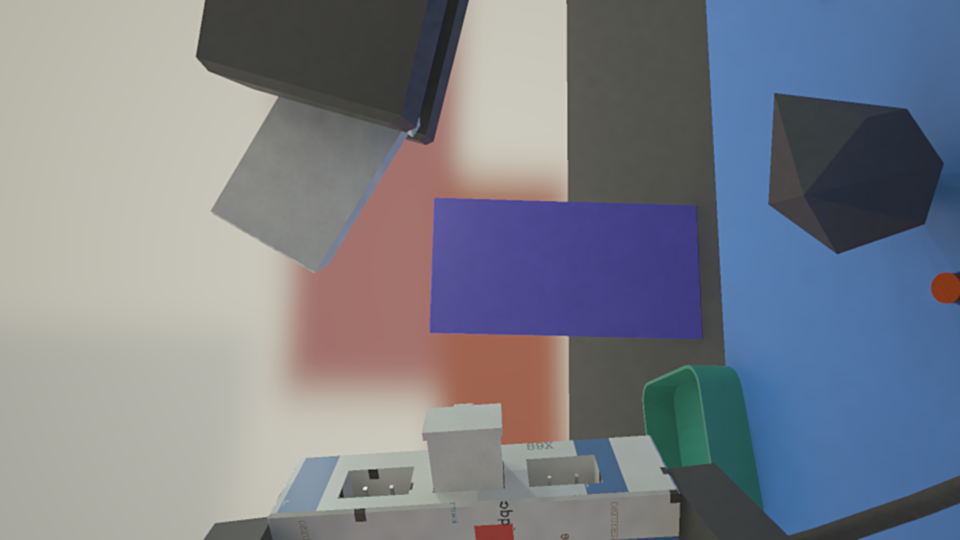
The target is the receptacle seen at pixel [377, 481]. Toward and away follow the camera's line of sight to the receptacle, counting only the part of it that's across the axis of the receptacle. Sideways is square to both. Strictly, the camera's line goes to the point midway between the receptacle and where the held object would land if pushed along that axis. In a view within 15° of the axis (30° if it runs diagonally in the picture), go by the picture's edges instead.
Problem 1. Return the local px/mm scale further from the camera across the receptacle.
2.9
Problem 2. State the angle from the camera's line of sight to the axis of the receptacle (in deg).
52.2°
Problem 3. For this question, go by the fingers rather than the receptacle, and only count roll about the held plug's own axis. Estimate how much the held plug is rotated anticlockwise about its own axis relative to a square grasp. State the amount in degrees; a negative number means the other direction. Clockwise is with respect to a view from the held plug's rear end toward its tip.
3.5
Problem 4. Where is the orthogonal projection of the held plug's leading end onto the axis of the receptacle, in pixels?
[328, 209]
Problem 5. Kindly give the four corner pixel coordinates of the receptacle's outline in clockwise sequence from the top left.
[348, 470], [414, 466], [408, 494], [337, 498]
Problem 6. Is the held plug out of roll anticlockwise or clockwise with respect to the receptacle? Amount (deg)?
anticlockwise, 4.5°
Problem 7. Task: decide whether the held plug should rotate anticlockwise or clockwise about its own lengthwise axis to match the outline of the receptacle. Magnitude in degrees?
clockwise, 4.5°
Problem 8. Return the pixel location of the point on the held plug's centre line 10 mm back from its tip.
[310, 179]
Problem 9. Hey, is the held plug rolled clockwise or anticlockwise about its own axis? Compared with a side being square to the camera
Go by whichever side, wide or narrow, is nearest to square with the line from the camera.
clockwise
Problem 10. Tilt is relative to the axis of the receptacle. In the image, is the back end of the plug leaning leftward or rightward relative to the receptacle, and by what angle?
Rightward, 39.3°
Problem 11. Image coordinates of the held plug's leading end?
[272, 241]
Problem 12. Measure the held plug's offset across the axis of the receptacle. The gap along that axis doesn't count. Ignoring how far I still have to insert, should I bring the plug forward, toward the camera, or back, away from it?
I should bring it back.
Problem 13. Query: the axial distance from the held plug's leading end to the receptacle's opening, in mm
62 mm
